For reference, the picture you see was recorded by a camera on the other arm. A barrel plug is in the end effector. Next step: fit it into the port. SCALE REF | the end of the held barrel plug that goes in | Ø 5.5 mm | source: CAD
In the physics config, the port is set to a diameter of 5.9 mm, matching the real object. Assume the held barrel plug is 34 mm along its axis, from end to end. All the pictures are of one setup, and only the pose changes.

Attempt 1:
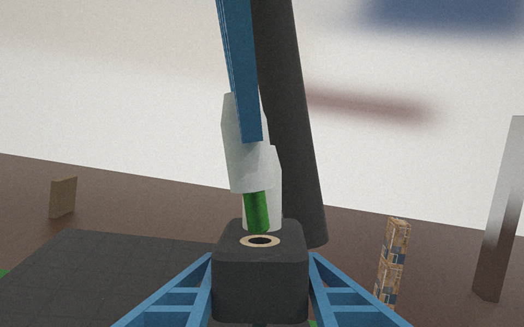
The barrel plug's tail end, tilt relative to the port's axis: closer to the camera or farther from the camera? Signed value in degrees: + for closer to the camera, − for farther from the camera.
0
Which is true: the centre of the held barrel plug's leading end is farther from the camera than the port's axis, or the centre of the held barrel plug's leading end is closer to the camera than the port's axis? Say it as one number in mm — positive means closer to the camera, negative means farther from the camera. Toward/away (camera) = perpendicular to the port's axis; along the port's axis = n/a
+1.9
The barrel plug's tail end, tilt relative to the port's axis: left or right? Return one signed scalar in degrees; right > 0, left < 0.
-8

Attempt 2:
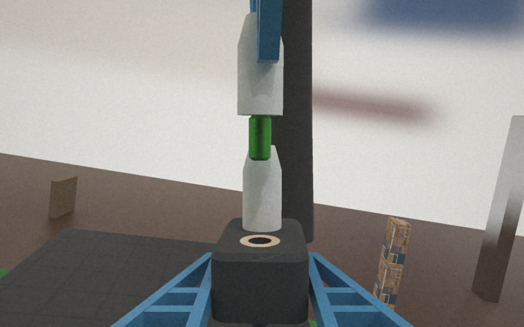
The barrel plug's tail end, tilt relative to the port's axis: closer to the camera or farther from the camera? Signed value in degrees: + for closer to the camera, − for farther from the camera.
0
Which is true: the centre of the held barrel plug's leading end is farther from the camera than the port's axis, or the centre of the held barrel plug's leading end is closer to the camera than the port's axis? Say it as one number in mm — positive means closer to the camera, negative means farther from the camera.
+0.2
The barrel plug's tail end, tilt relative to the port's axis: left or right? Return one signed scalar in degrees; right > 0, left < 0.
0

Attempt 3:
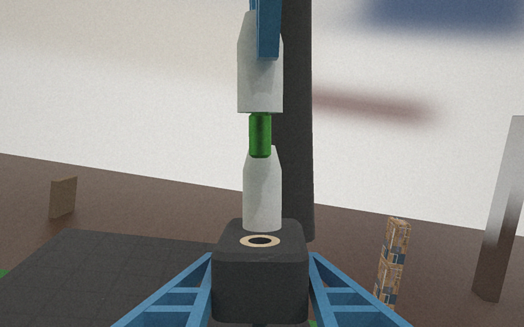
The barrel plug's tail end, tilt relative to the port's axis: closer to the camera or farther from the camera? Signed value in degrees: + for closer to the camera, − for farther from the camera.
0
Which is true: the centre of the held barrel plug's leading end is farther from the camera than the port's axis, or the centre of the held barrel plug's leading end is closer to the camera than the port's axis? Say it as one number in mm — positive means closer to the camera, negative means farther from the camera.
0.0
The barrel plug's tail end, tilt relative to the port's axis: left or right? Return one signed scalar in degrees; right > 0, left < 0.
0

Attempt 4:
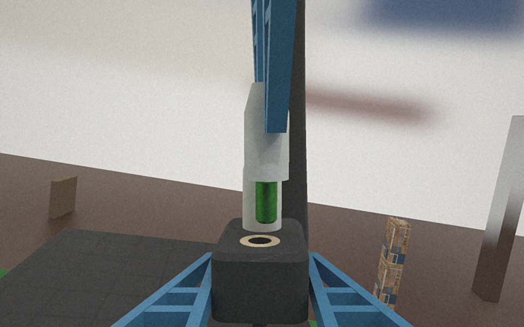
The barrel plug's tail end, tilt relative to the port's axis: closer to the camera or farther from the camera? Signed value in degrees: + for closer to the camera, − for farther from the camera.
0
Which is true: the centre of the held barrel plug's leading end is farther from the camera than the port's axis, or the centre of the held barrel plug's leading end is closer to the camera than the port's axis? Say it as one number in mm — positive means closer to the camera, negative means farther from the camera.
-0.2
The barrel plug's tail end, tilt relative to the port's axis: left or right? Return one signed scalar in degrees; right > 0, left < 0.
0

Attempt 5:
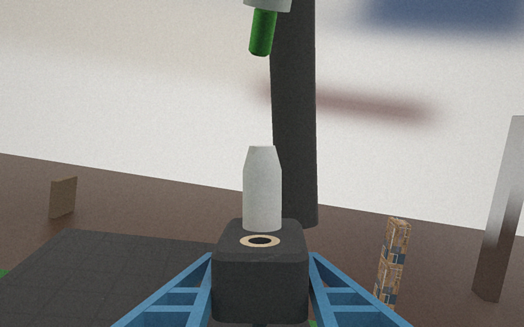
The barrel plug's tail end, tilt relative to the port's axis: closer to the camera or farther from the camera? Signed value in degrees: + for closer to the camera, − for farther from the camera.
+22
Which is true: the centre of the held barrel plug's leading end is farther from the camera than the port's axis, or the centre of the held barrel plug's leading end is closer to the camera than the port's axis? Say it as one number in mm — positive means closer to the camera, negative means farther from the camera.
-2.5
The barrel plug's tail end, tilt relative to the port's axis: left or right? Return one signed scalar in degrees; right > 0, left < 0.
+9

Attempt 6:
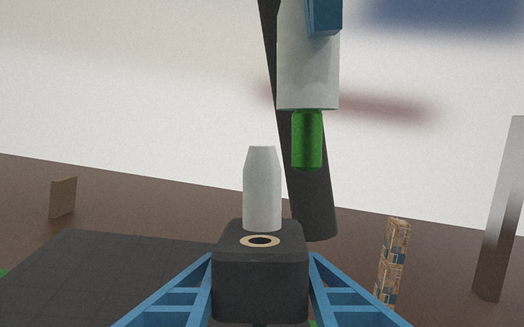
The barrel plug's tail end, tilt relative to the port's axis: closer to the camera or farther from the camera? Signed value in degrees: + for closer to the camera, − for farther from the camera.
0
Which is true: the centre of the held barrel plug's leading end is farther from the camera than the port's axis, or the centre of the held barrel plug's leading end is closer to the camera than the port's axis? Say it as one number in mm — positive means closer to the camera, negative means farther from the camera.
+23.6
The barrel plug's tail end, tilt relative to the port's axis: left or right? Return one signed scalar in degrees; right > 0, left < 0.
0
